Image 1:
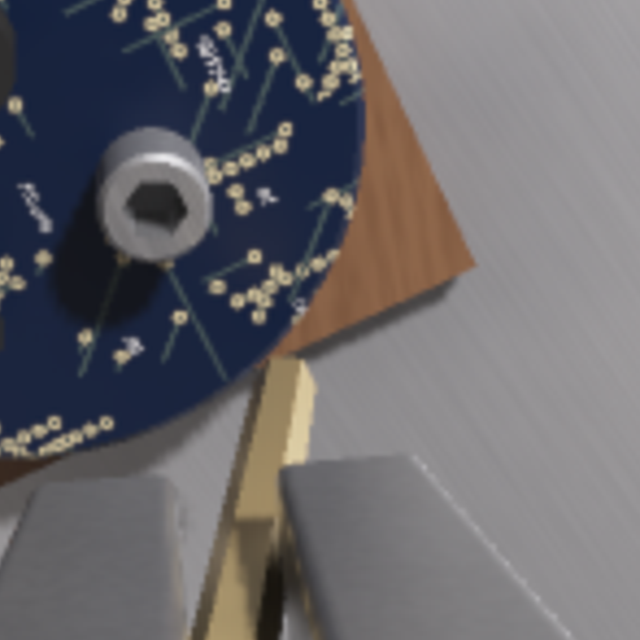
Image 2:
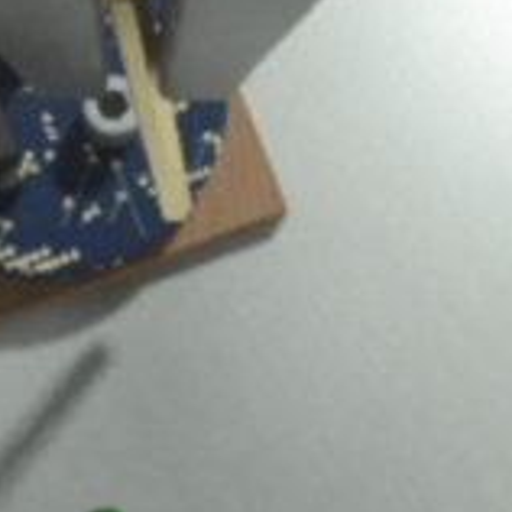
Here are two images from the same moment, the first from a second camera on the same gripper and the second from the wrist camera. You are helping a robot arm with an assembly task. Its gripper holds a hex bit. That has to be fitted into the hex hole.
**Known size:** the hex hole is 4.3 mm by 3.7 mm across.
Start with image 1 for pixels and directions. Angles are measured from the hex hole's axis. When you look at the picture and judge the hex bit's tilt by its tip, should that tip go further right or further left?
The tip should go further left.
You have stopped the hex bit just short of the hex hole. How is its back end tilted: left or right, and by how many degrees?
Left, 7°
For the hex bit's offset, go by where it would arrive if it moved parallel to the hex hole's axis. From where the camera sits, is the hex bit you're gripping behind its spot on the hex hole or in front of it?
Behind
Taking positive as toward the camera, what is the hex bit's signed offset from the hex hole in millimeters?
-13 mm
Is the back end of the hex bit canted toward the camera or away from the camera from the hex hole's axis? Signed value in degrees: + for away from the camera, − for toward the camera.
-11
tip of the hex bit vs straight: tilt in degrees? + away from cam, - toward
+11°
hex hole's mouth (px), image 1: (155, 210)
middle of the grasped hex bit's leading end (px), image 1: (284, 382)
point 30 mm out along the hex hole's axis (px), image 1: (185, 407)
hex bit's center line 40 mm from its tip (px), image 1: (243, 595)
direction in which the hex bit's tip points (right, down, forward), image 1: [0.14, -0.18, 0.97]
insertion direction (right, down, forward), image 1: [-0.02, -0.34, 0.94]
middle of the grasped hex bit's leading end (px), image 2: (175, 207)
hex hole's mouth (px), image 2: (112, 104)
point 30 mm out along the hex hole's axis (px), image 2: (117, 21)
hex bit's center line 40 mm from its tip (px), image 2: (137, 45)
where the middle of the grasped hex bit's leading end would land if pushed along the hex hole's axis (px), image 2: (175, 208)
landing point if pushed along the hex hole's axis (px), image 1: (284, 379)
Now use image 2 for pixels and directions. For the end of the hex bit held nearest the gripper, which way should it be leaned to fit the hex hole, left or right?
right
